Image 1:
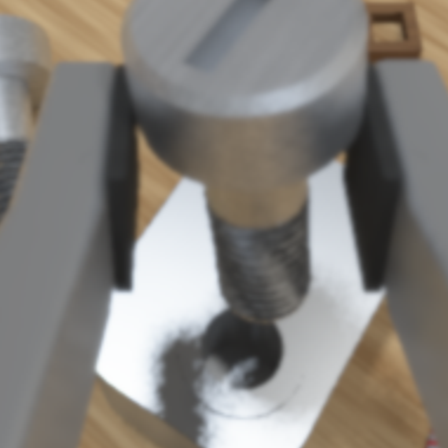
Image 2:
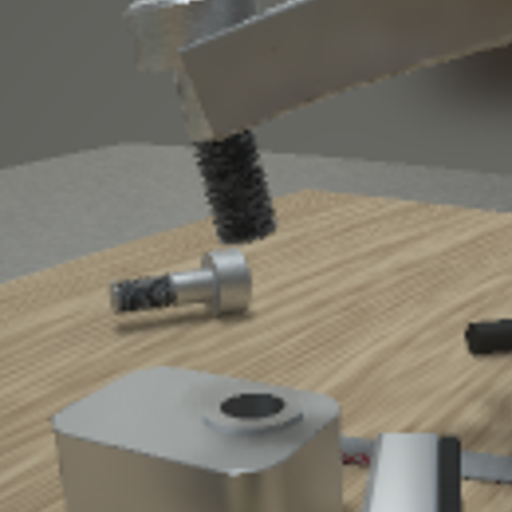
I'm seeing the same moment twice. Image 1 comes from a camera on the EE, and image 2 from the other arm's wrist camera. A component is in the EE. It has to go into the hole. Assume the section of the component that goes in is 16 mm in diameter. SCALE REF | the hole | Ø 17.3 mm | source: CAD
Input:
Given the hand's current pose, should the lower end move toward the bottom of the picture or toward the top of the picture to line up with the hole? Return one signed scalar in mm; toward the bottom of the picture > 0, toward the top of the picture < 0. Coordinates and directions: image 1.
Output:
-0.6
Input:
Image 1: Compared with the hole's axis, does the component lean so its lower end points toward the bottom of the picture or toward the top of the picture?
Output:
down
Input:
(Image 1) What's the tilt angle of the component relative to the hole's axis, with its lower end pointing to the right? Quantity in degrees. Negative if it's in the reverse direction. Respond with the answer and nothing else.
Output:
5.5
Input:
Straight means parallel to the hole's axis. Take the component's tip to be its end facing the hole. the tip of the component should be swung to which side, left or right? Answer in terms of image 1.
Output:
left
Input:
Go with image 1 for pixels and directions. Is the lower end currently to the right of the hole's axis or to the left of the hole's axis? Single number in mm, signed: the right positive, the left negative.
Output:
1.7
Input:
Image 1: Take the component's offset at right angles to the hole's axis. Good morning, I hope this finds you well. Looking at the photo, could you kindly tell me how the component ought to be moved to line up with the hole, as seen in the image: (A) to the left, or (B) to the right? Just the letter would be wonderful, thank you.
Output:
A
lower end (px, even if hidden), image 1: [264, 281]
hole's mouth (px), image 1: [242, 347]
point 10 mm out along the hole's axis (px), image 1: [244, 334]
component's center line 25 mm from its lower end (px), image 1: [256, 193]
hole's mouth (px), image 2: [252, 405]
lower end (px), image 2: [248, 234]
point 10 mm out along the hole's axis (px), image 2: [250, 370]
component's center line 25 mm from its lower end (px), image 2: [223, 139]
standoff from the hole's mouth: 45.3 mm
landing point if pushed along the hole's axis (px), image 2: [254, 403]
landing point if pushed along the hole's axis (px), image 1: [250, 350]
